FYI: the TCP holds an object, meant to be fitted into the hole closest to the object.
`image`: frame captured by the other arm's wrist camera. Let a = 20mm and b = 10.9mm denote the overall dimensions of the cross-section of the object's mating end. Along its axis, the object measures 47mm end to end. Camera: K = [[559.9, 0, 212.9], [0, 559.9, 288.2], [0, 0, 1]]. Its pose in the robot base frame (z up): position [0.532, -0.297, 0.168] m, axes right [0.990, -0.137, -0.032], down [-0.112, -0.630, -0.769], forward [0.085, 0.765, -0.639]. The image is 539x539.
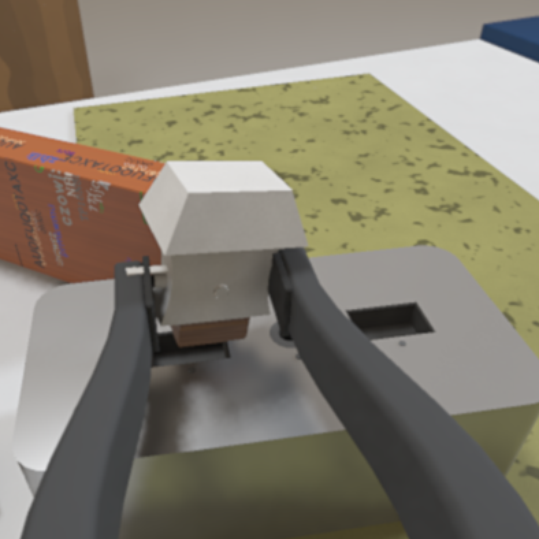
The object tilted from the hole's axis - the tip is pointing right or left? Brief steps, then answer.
Tip at (206, 331)
30 mm back along its center line: (219, 237)
If it were straight, that would be at (201, 244)
The difference has a component of 18.7 px right
At about 3.98 px/mm, that's 18.7 / 3.98 = 4.7 mm
Its rear end leans asin(4.7 / 30) = 9° that way, so its tip points left
So: Left
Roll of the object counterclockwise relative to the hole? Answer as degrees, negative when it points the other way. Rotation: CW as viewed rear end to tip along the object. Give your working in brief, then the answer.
Across its tip, its midline runs from (174, 335) to (237, 328)
Matched to the hole, that would run from (173, 331) to (239, 331)
So it's rolled about 11° counterclockwise
So: 11
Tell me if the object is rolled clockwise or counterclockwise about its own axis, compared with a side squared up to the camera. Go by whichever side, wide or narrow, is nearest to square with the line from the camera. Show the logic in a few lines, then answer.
Across its tip, its midline runs from (174, 335) to (237, 328)
Square to the camera, that would run from (173, 327) to (239, 336)
So it's rolled about 23° counterclockwise
So: Counterclockwise
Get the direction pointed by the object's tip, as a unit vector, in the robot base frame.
[-0.16, -0.10, -0.98]
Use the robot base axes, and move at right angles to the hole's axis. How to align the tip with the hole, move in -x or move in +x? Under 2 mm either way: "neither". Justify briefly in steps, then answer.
Move right ≈ -5.5 mm, along [1.00, -0.07, 0.00]
Move away from the camera ≈ 0.8 mm, along [0.07, 1.00, 0.00]
x: -5.5 × 1.0 + 0.8 × 0.07 = -5.4 mm
So: -x
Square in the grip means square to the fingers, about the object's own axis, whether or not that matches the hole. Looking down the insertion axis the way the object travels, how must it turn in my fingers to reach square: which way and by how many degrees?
Clockwise, 11 degrees
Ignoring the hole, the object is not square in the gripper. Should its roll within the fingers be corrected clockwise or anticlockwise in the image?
Clockwise
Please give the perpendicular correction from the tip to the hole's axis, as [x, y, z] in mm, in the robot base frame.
[-5.4, 1.2, 0.0]
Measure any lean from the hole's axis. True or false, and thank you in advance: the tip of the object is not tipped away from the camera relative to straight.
True
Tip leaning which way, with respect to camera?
Toward the camera.
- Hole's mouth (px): (188, 345)
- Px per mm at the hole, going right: 3.5
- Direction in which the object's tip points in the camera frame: [-0.12, 0.84, 0.53]
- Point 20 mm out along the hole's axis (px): (183, 292)
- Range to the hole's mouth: 16.3 cm
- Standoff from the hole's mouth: 5.9 mm
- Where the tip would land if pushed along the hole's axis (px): (207, 346)
